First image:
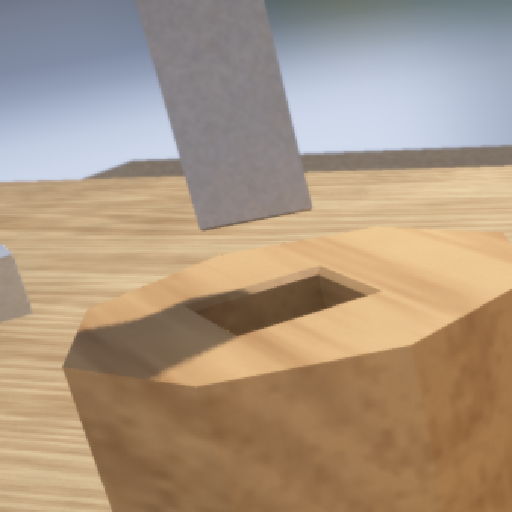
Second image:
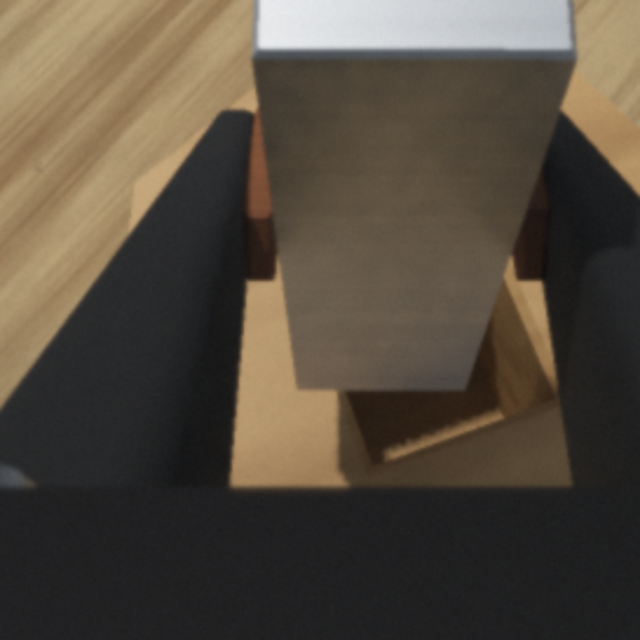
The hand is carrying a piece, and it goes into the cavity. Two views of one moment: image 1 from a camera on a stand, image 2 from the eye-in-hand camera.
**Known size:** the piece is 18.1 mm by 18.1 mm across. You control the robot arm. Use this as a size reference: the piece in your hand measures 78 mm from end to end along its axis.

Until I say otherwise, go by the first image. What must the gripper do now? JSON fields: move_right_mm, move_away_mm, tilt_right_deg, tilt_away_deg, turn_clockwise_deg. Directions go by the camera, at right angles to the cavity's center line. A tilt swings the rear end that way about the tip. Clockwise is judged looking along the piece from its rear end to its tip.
{"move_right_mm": 0.5, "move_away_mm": -6.3, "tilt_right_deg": 0, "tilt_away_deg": 0, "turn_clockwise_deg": -20}
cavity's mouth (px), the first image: (281, 298)
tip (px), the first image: (255, 209)
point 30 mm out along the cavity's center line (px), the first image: (234, 112)
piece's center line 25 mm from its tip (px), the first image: (214, 49)
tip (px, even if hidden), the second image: (380, 310)
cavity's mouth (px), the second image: (430, 339)
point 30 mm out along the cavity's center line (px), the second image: (447, 256)
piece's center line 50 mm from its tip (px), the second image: (395, 120)
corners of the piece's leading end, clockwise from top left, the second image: (303, 237), (455, 237), (460, 387), (300, 387)
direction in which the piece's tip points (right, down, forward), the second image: [-0.01, 0.40, 0.92]
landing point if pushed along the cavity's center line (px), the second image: (377, 344)
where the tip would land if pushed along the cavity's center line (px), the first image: (275, 289)
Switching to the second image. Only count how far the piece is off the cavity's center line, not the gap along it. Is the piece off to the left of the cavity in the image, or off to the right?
It's off to the left.
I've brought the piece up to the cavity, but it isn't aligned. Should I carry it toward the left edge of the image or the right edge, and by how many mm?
The right edge, 6.1 mm
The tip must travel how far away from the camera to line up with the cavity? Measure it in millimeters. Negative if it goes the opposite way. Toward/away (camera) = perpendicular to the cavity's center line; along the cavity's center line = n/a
1.6
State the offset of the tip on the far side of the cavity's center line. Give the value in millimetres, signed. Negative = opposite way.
-1.6
